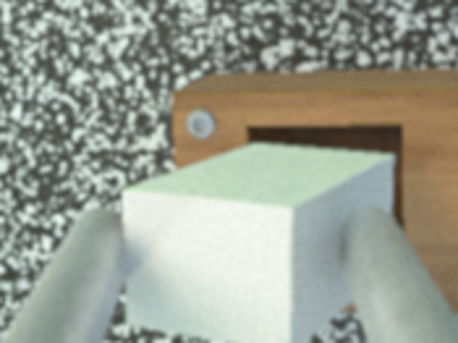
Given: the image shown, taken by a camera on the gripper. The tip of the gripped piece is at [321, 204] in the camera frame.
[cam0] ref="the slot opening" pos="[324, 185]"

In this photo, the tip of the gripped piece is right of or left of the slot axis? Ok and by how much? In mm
0 mm

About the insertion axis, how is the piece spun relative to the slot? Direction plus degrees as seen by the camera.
CW 2°

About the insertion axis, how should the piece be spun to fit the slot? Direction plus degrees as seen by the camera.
CCW 2°

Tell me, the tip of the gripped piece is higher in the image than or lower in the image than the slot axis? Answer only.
Lower

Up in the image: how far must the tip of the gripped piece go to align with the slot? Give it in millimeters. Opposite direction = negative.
+2

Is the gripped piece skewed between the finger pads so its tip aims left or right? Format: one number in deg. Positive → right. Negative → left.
+26

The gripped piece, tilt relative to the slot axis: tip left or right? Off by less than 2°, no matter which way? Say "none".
Right

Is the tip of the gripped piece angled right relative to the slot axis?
Yes
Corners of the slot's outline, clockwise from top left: [246, 126], [402, 124], [403, 246], [250, 244]
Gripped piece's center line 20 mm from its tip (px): [273, 231]
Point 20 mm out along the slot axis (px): [310, 213]

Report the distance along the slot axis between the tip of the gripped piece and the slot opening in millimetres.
Unclear from nearly end-on: about 0 to 9 mm. A side view would settle it.
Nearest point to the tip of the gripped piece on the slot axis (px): [321, 191]
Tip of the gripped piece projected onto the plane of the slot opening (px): [324, 198]
